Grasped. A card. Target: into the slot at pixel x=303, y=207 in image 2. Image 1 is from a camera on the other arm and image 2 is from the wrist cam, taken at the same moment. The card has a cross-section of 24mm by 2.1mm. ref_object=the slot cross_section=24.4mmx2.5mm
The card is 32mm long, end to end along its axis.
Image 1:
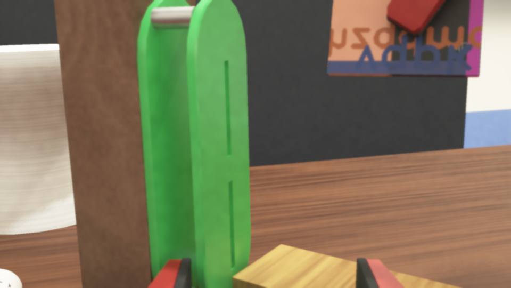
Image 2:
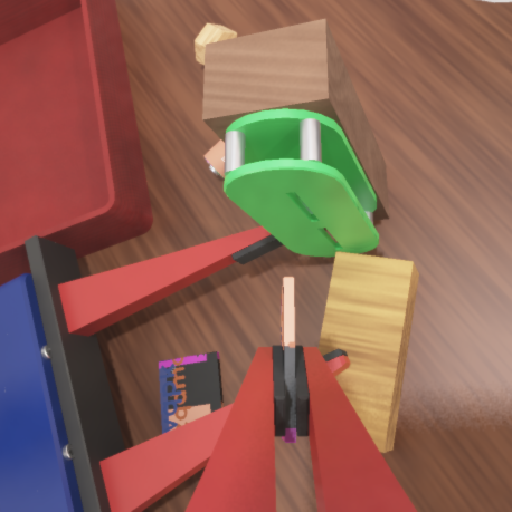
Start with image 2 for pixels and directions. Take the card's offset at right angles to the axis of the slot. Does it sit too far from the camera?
No.

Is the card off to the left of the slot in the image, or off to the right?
It's off to the left.
